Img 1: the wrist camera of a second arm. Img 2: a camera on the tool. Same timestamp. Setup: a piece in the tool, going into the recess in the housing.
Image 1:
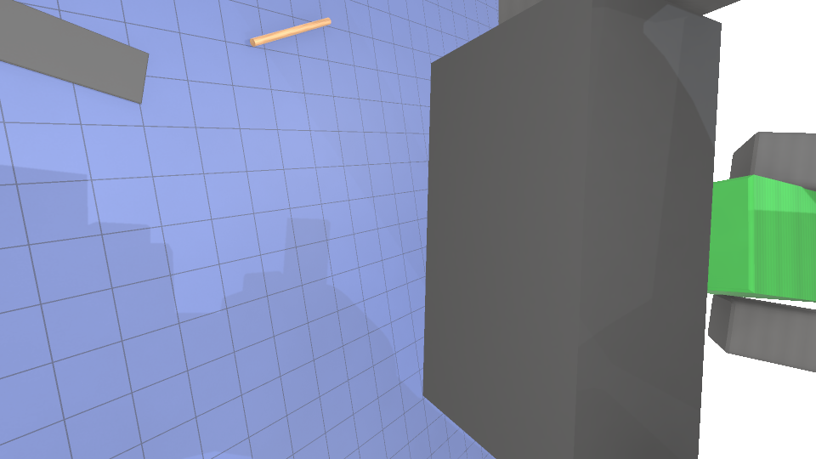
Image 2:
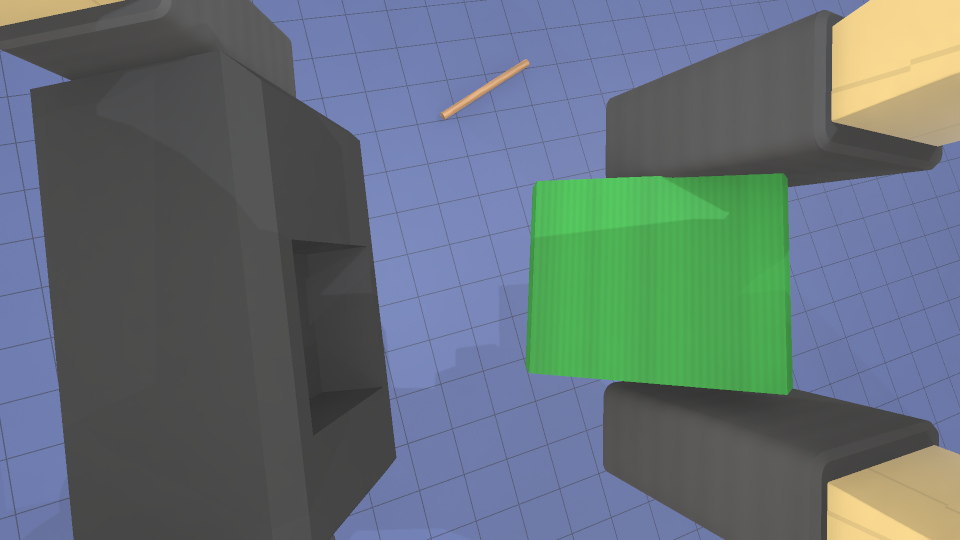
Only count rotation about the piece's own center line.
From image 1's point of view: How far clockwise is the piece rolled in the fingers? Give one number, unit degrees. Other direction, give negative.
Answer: -8

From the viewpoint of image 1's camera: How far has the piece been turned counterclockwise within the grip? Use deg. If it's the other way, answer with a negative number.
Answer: 8

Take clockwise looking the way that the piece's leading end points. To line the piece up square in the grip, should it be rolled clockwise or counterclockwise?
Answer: Counterclockwise

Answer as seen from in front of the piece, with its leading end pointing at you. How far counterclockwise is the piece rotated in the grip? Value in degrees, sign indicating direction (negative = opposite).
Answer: 8
